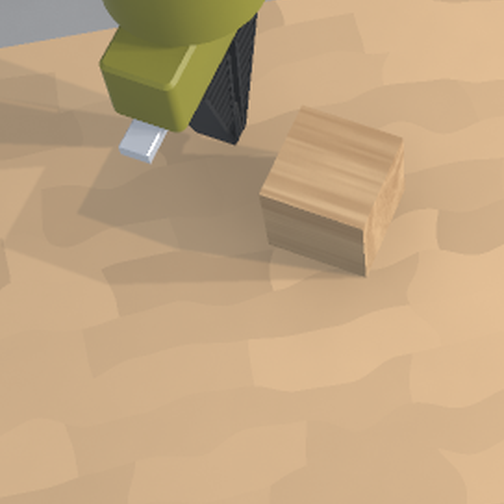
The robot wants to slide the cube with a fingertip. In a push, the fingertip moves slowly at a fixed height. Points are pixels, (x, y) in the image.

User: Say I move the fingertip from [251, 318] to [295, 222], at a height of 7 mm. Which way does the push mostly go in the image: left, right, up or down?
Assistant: up

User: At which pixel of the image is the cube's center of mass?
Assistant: [334, 192]

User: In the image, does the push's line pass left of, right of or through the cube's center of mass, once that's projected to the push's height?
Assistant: Left of it

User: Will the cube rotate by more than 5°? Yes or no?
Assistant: Yes
